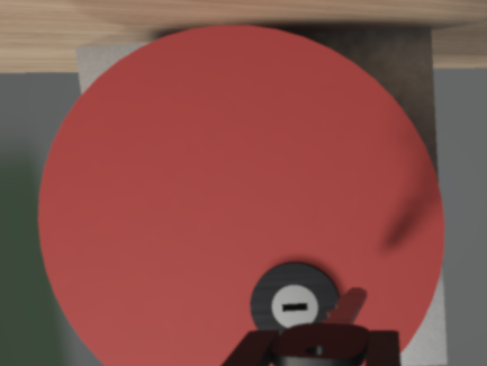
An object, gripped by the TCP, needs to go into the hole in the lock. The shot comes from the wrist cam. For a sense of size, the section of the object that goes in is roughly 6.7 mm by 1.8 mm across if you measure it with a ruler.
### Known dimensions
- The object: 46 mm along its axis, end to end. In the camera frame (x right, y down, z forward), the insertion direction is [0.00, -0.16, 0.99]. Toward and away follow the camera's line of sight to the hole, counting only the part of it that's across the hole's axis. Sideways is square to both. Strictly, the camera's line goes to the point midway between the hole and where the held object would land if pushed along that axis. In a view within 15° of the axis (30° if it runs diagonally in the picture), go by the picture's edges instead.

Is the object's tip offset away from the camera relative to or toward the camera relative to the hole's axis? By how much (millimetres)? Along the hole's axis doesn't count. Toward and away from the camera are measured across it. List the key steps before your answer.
Leading end at (356, 290), hole at (295, 307)
Gap along the axis ≈ 8.2 mm
Pushed straight in, it lands at (358, 281)
Its miss has a component of 47.0 px toward the camera
Scale that way ≈ 3.45 px/mm
Offset = 47.0 / 3.45 = 13.6 mm
=> 13.6 mm toward

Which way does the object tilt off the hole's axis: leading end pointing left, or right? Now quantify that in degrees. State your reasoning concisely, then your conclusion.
Leading end at (356, 290)
30 mm back along its center line: (330, 332)
If it were straight, that would be at (345, 333)
The difference has a component of 14.3 px left
At about 4.66 px/mm, that's 14.3 / 4.66 = 3.1 mm
Its rear end leans asin(3.1 / 30) = 6° that way, so its leading end points right
=> 6 degrees right

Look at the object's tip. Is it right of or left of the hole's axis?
right

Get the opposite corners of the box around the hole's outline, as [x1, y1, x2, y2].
[281, 302, 308, 311]

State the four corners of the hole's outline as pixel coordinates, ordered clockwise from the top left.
(281, 304), (307, 302), (308, 310), (282, 311)

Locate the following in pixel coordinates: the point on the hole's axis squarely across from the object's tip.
(289, 317)
